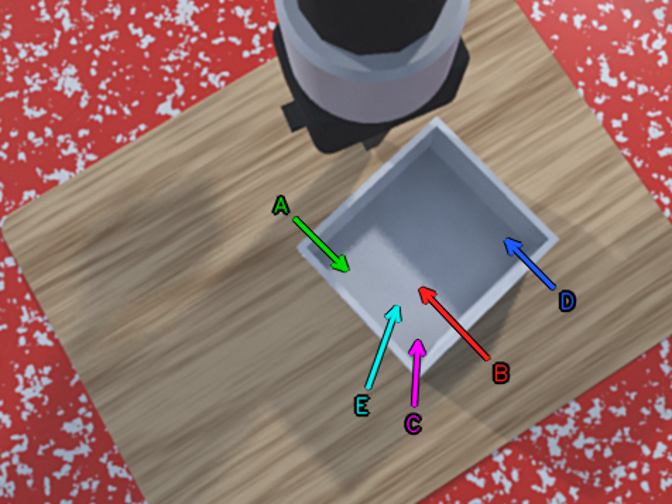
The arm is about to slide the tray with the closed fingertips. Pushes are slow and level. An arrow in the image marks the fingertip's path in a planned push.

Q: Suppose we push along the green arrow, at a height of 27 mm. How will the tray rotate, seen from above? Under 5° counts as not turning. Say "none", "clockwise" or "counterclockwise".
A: counterclockwise
